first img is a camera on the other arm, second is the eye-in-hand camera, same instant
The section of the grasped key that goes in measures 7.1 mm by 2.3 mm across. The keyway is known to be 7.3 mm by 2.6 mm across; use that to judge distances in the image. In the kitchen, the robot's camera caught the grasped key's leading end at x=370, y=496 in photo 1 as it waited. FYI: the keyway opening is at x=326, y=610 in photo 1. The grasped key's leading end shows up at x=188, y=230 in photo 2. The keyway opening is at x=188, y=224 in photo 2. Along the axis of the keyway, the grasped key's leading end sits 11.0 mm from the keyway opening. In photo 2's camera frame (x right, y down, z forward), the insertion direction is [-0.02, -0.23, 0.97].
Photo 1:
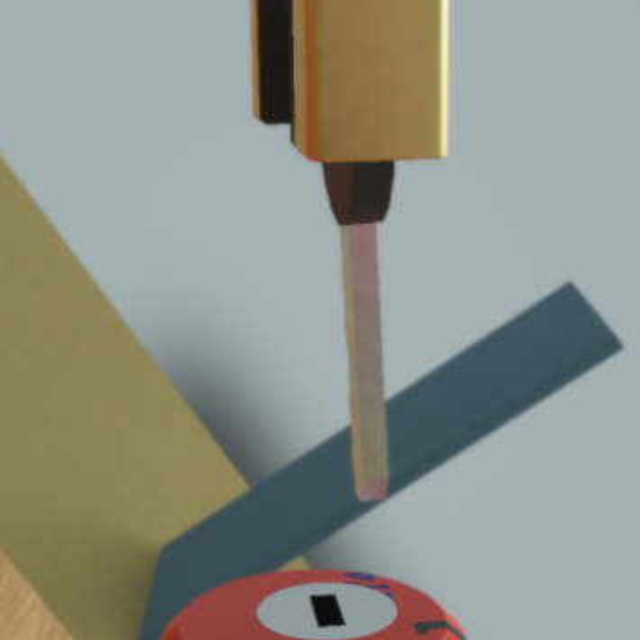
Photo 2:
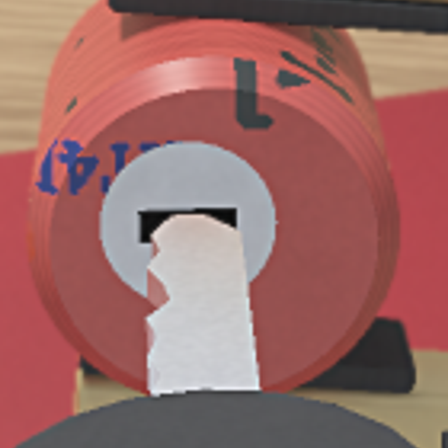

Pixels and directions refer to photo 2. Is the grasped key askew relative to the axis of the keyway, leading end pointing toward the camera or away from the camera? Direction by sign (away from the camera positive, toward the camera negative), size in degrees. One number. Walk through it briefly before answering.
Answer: Leading end at x=188, y=230
20 mm back along its center line: x=198, y=370
If it were straight, that would be at x=190, y=356
The difference has a component of 14.2 px away from the camera
At about 14.92 px/mm, that's 14.2 / 14.92 = 1.0 mm
Its tail end leans asin(1.0 / 20) = 3° that way, so its leading end points toward the camera
Answer: -3
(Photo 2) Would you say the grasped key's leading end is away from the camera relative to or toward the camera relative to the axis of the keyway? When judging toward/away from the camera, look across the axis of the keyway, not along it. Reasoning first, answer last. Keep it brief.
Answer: Photo 2: leading end at x=188, y=230, keyway at x=188, y=224
Photo 1: leading end at x=370, y=496, keyway at x=326, y=610
Let g be the gap along the axis, d the offset away from photo 2's camera, and s the offset to the right in photo 2
s ≈ 0.0 mm
In photo 2 it looks 0.4 mm out along the axis: 0.38 g + 0.92 d = 0.4
In photo 1 it looks 10.3 mm out along the axis: 0.92 g - 0.04 d - 0.4 s = 10.3
Solving: g = 11.0 mm, d = -4.1 mm
Answer: Toward
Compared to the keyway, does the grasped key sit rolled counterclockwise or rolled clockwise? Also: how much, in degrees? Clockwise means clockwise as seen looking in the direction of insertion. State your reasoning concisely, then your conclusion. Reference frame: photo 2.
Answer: Across its leading end, its midline runs from x=172, y=230 to x=203, y=229
Matched to the keyway, that would run from x=172, y=230 to x=203, y=229
So it's rolled about 0°
Answer: 0°
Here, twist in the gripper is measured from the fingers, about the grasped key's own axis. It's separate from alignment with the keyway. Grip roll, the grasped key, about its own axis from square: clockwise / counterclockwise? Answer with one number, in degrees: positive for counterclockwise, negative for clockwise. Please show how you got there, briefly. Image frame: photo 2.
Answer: Across its leading end, its midline runs from x=172, y=230 to x=203, y=229
Square in the fingers, that would run from x=172, y=230 to x=203, y=229
So it's rolled about 0°
Answer: 0
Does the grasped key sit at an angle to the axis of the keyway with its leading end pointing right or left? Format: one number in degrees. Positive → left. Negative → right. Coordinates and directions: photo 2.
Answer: 1
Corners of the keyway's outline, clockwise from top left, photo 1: x=308, y=596, x=335, y=594, x=346, y=626, x=318, y=627
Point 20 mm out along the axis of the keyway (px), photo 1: x=324, y=404
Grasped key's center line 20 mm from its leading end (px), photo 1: x=359, y=283
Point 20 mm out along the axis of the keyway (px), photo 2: x=190, y=341
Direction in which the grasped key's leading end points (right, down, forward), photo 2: [-0.05, -0.28, 0.96]
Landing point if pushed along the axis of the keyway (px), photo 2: x=186, y=171
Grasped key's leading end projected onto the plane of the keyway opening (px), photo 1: x=371, y=608
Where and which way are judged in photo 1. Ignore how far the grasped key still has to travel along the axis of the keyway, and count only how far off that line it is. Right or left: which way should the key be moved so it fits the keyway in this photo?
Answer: left
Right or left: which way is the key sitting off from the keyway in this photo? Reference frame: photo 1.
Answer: right
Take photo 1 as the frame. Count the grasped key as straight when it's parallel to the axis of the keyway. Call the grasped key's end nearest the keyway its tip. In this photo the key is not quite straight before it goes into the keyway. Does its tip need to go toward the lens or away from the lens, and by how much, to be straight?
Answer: Toward the lens, 2°
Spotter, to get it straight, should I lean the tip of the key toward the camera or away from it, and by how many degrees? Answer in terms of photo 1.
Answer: Toward the camera, 2°
